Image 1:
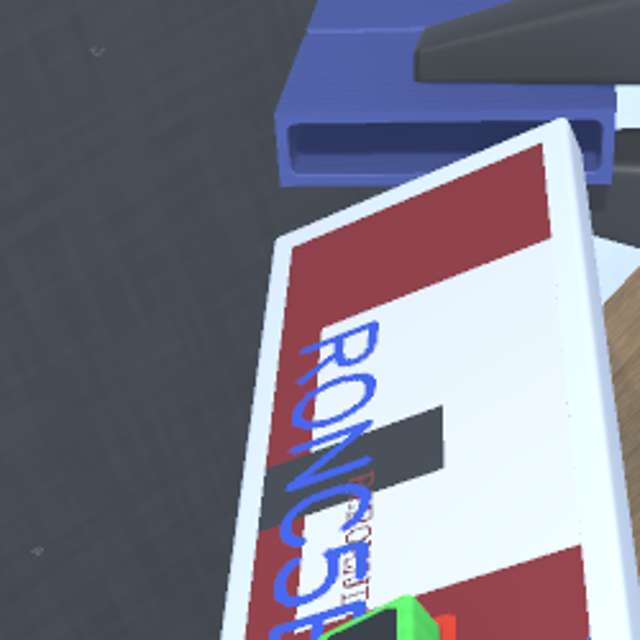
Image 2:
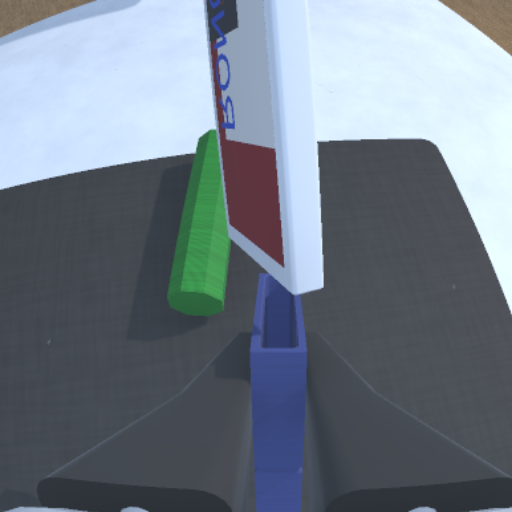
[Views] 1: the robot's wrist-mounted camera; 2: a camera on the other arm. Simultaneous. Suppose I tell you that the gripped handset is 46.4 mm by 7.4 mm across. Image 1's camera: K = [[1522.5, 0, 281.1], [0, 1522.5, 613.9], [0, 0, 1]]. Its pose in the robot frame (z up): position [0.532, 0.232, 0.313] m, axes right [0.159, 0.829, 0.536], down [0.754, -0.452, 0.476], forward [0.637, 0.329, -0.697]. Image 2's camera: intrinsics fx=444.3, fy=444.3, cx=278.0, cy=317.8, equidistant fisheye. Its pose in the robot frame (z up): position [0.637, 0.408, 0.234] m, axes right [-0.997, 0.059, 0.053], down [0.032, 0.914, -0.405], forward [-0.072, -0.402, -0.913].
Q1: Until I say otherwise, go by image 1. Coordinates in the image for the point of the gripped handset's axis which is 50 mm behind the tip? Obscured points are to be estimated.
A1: (421, 410)

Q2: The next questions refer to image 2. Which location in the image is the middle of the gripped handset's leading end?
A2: (268, 258)

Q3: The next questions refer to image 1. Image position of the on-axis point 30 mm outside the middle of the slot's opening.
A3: (425, 243)

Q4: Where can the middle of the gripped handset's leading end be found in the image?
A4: (423, 199)

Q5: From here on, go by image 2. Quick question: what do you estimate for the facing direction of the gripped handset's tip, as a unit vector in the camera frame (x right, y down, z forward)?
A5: [0.08, 0.87, 0.48]

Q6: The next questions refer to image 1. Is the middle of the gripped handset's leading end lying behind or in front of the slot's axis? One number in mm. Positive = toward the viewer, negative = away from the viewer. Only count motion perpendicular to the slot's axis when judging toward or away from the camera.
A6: -2.8

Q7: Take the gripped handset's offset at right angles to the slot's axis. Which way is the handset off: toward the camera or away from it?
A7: Away from the camera, 2.8 mm.

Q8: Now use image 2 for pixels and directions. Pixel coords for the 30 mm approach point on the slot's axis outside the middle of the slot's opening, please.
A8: (278, 186)

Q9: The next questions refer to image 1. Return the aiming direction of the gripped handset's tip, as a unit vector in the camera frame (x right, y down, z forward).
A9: [0.07, -0.71, 0.70]

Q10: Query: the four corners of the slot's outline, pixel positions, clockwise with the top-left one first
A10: (286, 125), (602, 120), (599, 172), (291, 175)

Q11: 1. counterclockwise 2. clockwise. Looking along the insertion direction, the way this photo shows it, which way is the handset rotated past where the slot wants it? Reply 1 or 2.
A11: 1

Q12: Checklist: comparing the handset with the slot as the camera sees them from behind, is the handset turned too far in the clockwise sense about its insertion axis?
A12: No

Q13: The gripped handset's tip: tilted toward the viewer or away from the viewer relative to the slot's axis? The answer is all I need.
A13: Toward

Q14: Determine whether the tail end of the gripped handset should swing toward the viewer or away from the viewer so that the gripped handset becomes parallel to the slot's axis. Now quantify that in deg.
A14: Toward, 3.4°

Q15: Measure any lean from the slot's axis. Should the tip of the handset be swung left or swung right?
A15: It should be swung right.

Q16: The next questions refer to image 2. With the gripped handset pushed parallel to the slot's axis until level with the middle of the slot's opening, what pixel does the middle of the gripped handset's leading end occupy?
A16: (268, 301)

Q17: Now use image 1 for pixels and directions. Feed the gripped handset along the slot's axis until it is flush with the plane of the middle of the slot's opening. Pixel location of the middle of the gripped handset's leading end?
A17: (430, 164)

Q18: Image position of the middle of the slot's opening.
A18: (442, 148)

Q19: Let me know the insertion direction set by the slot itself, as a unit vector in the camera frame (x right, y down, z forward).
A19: [0.16, -0.66, 0.74]

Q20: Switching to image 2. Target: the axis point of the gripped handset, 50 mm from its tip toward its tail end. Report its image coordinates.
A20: (250, 53)

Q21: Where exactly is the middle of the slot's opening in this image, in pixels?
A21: (278, 304)

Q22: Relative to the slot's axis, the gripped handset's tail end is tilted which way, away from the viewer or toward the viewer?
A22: Toward

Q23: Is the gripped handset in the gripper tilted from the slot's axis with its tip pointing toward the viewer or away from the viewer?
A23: Away

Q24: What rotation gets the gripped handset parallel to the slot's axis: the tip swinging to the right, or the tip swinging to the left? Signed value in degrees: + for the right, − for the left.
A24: -4.4
